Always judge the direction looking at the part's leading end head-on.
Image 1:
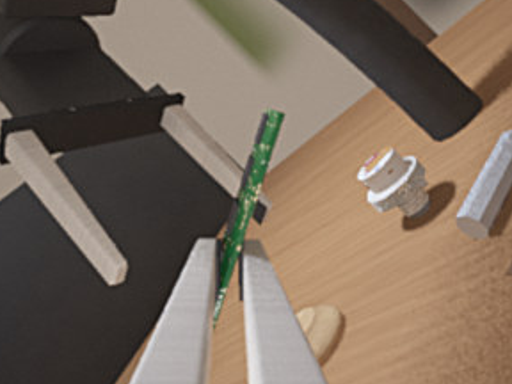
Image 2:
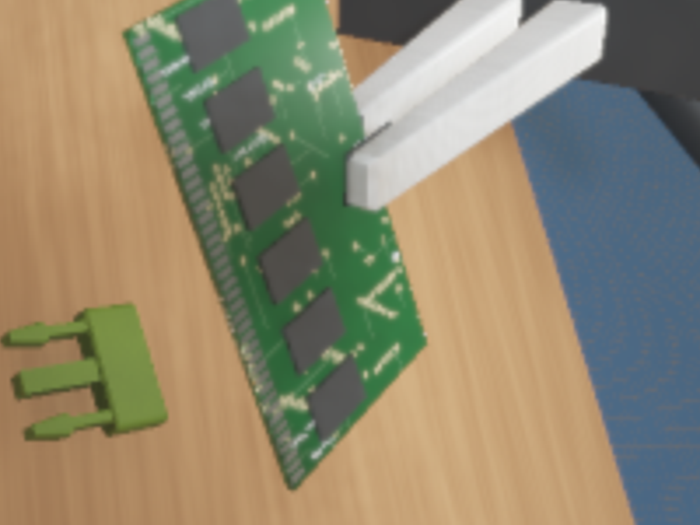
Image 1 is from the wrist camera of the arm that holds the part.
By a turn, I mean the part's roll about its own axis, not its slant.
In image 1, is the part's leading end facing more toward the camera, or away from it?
away

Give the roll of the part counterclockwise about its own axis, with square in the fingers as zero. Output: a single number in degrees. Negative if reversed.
+18
